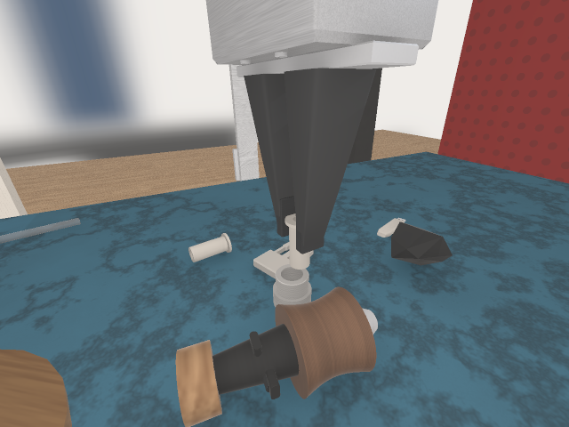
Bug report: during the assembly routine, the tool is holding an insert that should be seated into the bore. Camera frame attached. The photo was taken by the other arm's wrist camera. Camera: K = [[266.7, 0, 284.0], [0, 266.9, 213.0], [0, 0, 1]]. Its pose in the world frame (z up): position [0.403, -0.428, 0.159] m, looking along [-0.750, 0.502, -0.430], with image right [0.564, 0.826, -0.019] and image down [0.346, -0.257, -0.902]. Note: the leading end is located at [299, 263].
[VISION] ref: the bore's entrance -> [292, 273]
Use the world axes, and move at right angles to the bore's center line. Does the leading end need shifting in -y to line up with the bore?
Yes

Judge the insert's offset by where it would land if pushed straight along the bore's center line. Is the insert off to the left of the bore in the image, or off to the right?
It's off to the right.

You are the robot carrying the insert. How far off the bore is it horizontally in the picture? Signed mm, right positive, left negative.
+5 mm

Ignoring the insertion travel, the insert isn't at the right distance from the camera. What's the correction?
Bring it closer to the camera.

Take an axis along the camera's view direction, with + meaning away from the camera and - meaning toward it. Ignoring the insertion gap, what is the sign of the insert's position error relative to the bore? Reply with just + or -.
+

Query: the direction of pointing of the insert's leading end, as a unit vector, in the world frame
[0.00, 0.00, -1.00]

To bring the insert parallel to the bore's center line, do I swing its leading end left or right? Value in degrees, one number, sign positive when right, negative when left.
0

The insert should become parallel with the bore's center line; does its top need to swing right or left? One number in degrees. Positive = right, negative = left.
0

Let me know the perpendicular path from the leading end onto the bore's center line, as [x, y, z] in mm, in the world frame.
[-0.3, -5.8, 0.0]

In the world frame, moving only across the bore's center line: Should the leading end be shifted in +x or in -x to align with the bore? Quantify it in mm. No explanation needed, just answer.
0 mm
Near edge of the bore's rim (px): [291, 281]
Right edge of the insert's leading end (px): [309, 263]
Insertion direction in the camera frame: [0.02, 0.90, 0.43]
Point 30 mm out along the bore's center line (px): [291, 233]
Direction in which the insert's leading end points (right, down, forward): [0.02, 0.90, 0.43]

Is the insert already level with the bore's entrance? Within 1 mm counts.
No
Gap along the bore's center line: 6 mm
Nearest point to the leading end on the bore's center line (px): [291, 266]
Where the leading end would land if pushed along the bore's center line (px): [299, 270]
